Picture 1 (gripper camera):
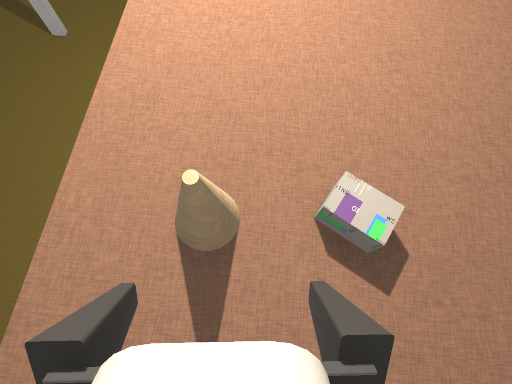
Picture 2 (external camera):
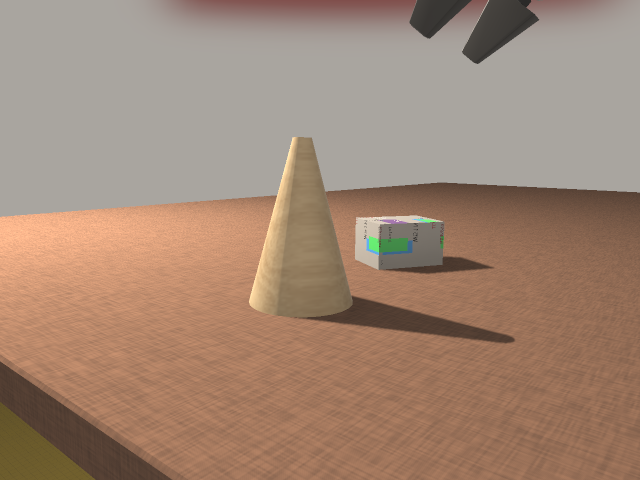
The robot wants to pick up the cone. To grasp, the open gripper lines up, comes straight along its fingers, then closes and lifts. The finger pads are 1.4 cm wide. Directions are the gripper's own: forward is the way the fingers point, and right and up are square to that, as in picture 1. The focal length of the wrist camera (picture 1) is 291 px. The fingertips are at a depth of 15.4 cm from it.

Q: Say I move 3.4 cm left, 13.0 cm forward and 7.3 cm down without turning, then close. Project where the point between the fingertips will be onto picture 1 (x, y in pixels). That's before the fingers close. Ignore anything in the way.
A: [200, 270]

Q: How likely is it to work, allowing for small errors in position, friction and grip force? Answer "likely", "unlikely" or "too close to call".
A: unlikely

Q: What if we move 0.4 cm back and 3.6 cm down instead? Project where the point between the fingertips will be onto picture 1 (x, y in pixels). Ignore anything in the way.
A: [224, 351]

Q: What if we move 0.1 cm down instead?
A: [224, 294]
